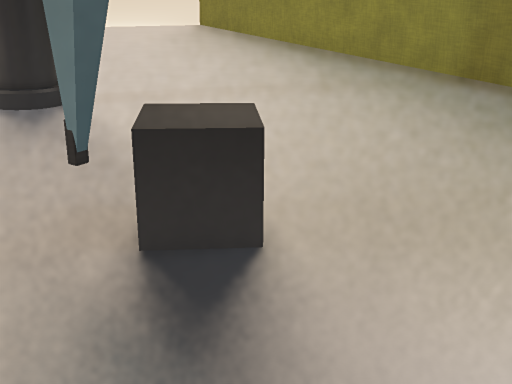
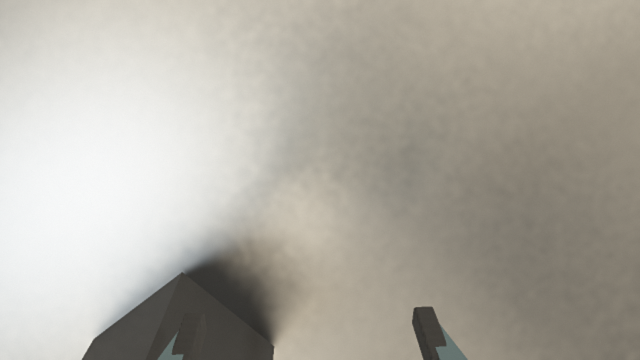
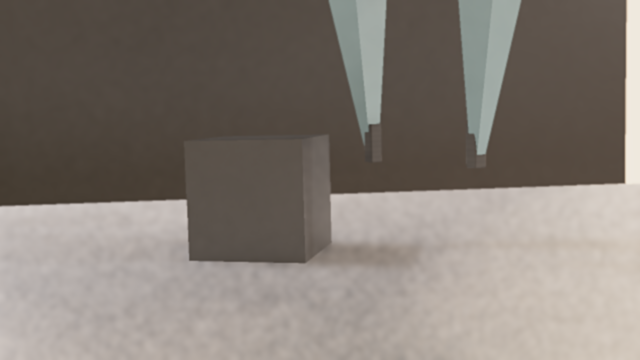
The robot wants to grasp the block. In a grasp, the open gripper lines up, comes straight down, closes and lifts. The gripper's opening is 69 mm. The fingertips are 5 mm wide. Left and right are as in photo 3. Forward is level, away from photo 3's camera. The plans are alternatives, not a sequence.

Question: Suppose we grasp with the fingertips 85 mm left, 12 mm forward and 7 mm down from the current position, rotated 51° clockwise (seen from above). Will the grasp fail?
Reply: No

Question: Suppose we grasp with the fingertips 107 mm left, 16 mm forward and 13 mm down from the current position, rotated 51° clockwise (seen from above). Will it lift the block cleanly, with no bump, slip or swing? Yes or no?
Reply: Yes

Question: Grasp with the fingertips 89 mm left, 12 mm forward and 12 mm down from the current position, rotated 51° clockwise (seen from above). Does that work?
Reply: Yes

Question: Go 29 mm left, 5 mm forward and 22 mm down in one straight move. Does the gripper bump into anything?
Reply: Yes.

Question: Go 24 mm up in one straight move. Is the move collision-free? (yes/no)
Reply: yes

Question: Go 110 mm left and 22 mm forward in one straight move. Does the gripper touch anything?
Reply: Yes
